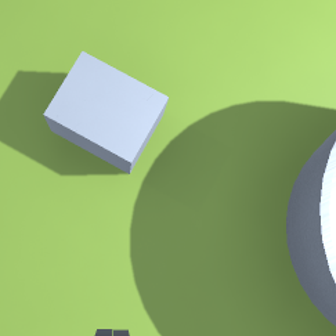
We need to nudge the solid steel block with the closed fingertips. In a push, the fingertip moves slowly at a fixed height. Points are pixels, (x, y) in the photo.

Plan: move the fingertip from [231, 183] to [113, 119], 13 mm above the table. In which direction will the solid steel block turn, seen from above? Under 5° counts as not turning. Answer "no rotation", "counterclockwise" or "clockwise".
no rotation
